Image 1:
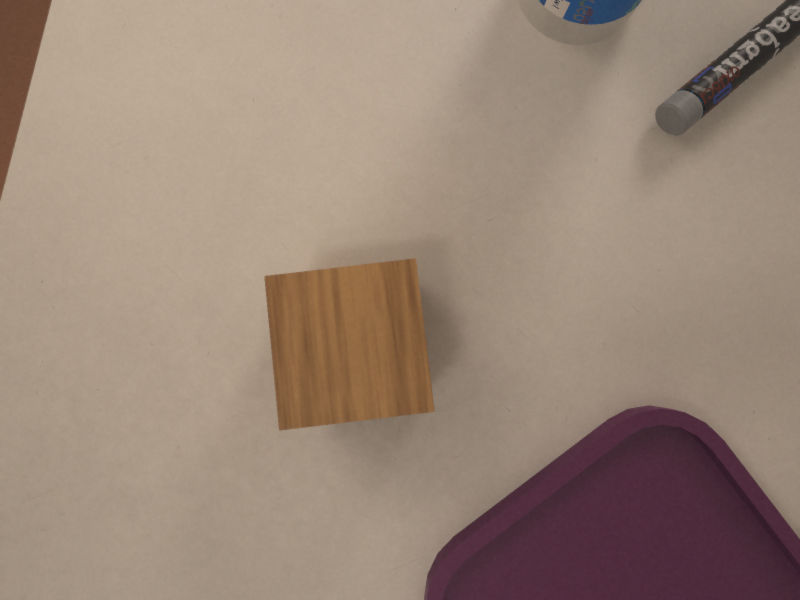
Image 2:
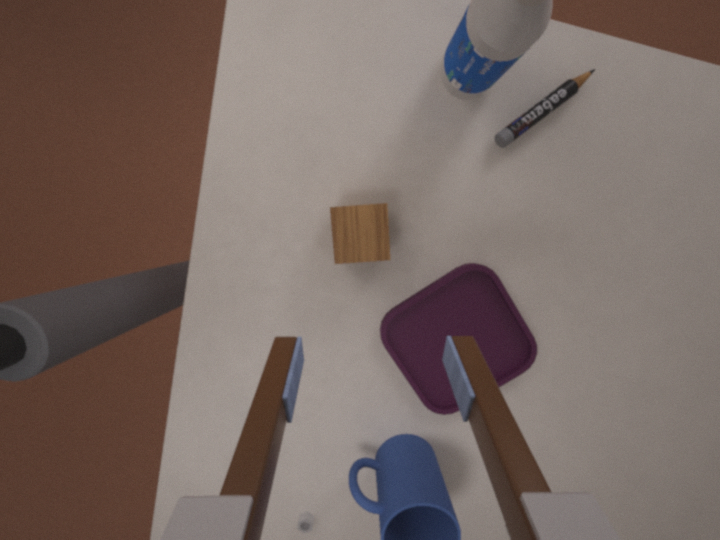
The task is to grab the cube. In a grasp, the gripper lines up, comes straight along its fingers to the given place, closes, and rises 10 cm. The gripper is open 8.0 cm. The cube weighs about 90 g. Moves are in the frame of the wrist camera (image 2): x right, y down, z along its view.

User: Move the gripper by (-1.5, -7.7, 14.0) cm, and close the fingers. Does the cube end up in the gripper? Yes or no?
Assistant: Yes

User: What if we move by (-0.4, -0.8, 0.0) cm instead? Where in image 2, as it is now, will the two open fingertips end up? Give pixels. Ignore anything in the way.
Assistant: (296, 334) and (438, 334)

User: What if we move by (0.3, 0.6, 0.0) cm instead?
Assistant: (308, 358) and (449, 358)
